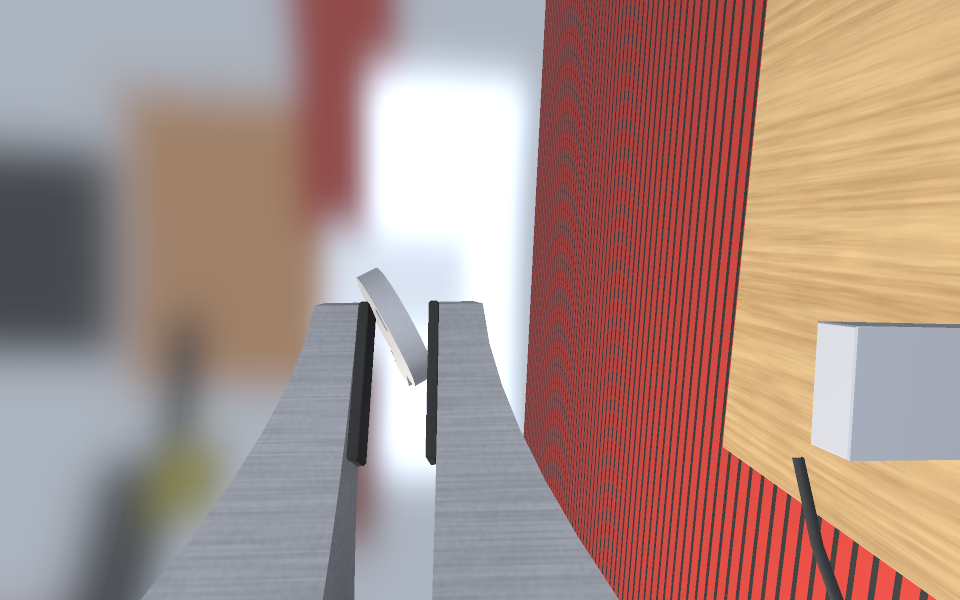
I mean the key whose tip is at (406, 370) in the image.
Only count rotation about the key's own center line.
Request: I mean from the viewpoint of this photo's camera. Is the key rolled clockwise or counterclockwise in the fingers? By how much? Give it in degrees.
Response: counterclockwise, 30.3°

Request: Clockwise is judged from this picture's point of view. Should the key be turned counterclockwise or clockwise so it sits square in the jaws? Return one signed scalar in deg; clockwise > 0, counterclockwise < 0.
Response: +30.3

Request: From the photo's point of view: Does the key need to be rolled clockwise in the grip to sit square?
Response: yes
